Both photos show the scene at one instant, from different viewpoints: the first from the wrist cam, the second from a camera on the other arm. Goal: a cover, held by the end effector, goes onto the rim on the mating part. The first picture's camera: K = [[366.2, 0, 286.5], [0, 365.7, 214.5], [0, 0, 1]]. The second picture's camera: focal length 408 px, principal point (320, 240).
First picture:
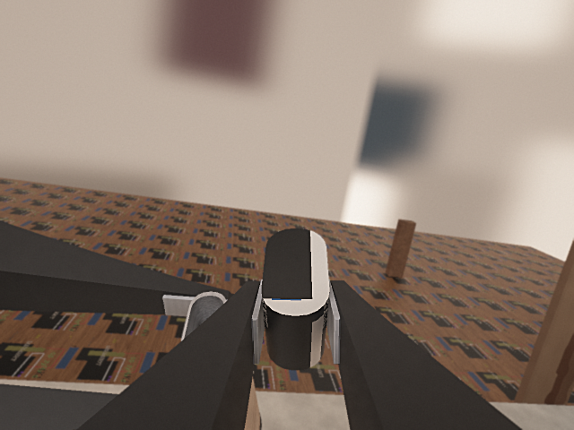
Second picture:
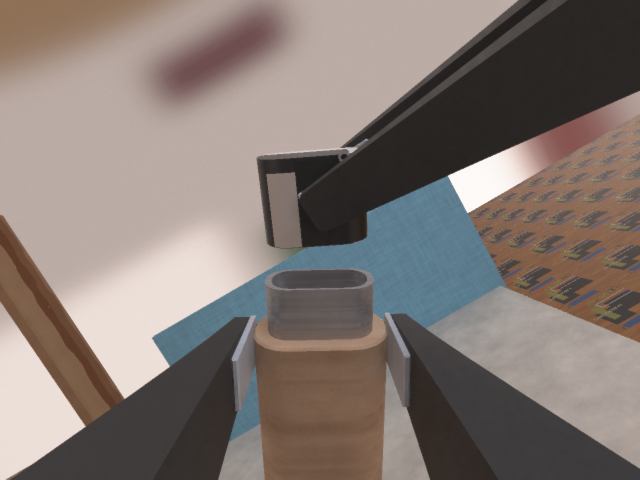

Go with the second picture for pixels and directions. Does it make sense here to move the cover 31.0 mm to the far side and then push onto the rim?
No. That move goes the wrong way. Tilt the cover's rear end 3° right, pivoting on its leading end. Move the cover 31.0 mm to the near side. Then push it straight on.
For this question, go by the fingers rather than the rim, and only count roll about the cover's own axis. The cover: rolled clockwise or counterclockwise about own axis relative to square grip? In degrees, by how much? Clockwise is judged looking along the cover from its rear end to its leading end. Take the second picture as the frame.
clockwise, 1°
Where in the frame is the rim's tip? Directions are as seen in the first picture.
(204, 326)
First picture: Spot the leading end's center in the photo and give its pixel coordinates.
(295, 323)
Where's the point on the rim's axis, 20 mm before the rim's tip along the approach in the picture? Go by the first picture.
(192, 291)
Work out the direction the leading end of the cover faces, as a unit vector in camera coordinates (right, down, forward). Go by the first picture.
[0.02, 0.77, 0.63]
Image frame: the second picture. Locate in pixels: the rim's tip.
(319, 278)
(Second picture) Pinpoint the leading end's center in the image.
(317, 237)
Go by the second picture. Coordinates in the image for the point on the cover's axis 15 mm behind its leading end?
(313, 193)
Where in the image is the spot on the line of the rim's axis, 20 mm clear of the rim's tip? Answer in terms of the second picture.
(317, 203)
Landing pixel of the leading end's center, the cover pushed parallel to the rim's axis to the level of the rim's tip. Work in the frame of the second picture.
(317, 240)
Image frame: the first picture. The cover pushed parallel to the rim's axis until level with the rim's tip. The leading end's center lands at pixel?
(295, 324)
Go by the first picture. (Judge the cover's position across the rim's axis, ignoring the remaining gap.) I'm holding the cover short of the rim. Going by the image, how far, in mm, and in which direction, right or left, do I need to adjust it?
30.3 mm, left
